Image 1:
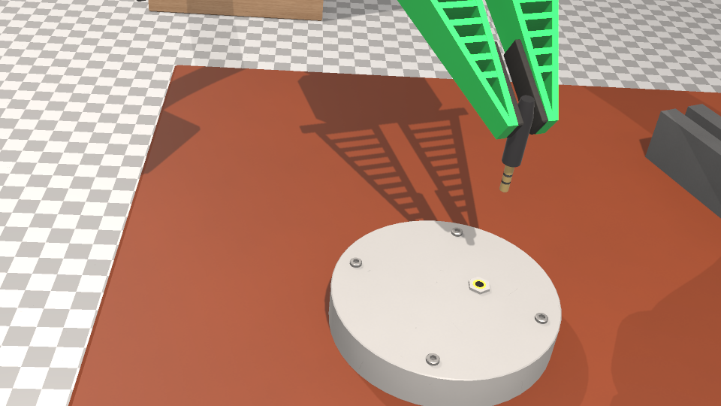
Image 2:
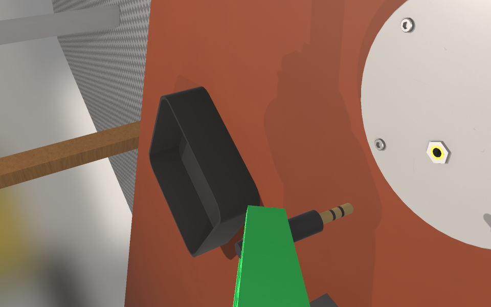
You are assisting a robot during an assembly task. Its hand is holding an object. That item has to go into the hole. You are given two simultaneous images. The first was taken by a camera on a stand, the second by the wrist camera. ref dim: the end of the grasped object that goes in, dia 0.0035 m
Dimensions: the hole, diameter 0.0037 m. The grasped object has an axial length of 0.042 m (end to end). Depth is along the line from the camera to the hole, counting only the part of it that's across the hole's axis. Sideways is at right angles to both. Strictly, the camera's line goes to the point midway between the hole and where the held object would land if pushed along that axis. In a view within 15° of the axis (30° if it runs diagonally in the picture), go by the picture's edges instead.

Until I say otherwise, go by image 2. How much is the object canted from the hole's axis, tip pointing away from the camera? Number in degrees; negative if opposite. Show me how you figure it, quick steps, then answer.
If it were straight, the object would be seen about 54° from end-on
It's seen about 55° from end-on
Its rear end leans 55 - 54 = 1° away from the camera, so its tip points toward the camera
So: -1

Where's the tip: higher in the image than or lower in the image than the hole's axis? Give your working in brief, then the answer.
Tip at (350, 207), hole at (437, 152)
Gap along the axis ≈ 44.8 mm
Pushed straight in, it lands at (440, 166)
Its miss has a component of 13.7 px down in the image
Scale that way ≈ 2.74 px/mm
Offset = 13.7 / 2.74 = 5.0 mm
So: lower

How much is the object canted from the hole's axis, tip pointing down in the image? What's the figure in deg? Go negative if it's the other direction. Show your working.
Tip at (350, 207)
30 mm back along its center line: (272, 237)
If it were straight, that would be at (275, 242)
The difference has a component of 5.2 px up in the image
At about 3.43 px/mm, that's 5.2 / 3.43 = 1.5 mm
Its rear end leans asin(1.5 / 30) = 3° that way, so its tip points down in the image
So: 3
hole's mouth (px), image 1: (479, 284)
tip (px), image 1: (503, 190)
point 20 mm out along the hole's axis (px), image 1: (487, 247)
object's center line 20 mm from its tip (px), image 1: (514, 148)
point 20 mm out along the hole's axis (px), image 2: (399, 169)
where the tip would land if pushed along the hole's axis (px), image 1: (484, 277)

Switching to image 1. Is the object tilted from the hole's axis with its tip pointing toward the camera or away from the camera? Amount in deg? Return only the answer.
away, 3°

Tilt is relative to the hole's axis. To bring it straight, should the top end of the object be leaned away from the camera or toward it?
Lean it 3 degrees away from the camera.
